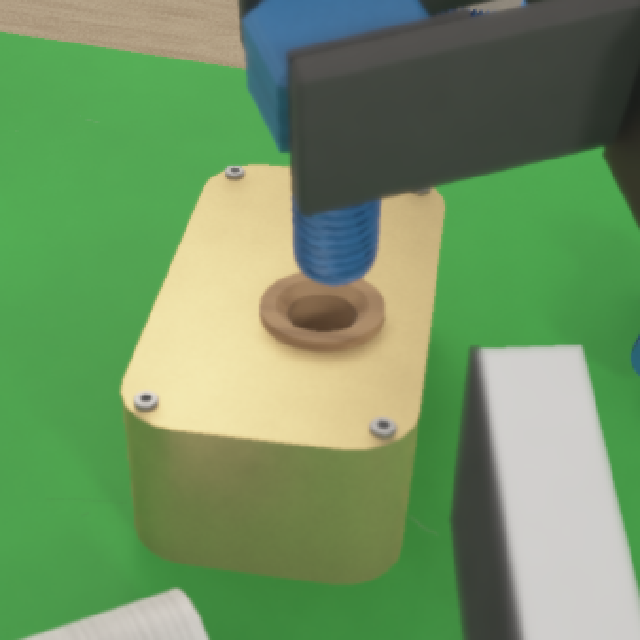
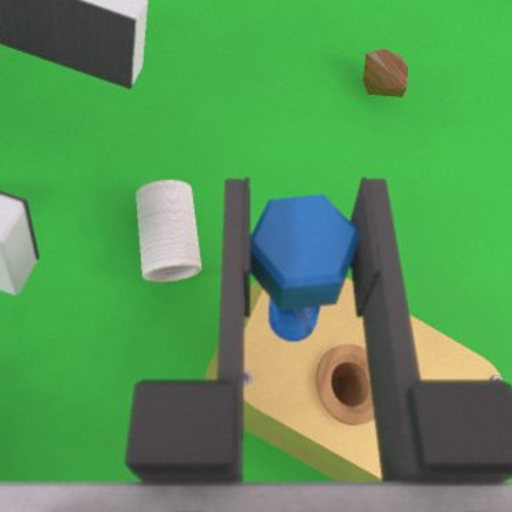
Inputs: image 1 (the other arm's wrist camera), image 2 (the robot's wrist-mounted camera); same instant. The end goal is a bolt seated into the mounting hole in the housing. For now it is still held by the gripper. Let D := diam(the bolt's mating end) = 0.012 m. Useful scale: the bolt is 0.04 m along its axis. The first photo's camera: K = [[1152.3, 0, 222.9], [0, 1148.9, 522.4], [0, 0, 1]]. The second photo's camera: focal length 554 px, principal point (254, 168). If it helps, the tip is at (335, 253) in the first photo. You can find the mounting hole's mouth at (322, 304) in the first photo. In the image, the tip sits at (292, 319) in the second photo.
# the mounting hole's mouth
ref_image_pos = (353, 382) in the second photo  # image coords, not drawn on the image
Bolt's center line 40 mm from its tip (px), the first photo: (339, 21)
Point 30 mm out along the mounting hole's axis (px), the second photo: (408, 366)
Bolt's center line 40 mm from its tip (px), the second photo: (304, 236)
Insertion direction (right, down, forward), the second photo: [-0.32, 0.46, 0.83]
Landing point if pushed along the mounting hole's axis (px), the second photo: (252, 343)
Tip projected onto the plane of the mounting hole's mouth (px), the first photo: (325, 423)
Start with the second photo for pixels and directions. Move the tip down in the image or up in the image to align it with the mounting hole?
Down
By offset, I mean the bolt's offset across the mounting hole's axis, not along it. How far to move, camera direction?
26 mm away from the camera.
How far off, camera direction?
26 mm too close to the camera.
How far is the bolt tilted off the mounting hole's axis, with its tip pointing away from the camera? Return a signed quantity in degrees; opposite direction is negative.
14
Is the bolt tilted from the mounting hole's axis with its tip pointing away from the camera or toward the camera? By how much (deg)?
Away, 14°
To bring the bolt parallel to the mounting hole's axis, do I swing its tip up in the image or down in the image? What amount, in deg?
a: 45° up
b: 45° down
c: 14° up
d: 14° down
c
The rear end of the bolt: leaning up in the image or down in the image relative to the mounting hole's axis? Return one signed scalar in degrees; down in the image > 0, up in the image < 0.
-14
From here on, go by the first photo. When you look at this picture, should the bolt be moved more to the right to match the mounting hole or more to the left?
left
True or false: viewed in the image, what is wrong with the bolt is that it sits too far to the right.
True
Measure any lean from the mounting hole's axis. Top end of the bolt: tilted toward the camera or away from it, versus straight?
Toward
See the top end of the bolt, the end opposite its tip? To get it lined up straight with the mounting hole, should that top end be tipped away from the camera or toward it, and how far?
Away from the camera, 20 degrees.
